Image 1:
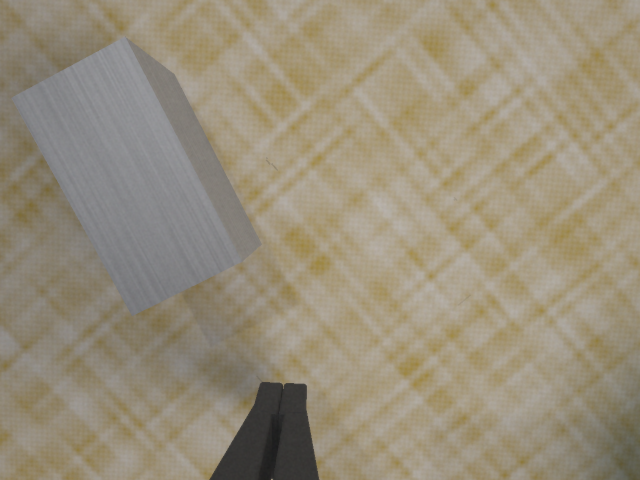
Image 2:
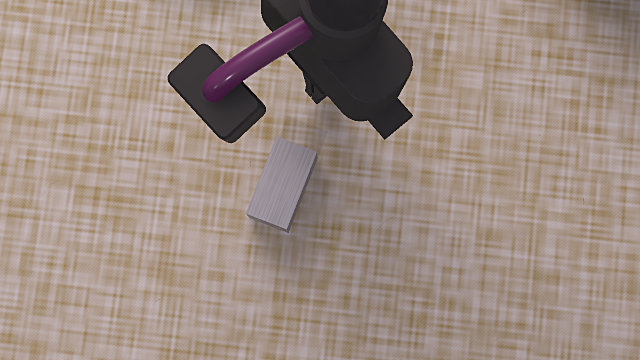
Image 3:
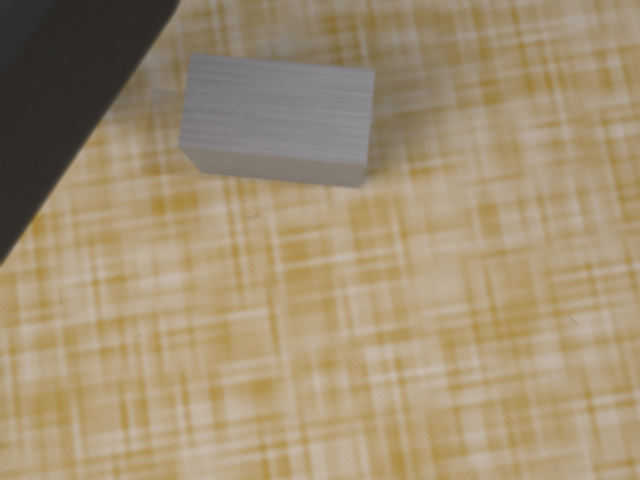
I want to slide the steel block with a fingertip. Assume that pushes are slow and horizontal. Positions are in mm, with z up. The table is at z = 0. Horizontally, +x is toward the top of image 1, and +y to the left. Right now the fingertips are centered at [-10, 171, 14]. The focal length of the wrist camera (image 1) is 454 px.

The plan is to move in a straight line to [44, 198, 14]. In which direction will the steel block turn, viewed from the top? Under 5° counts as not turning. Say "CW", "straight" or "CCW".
straight
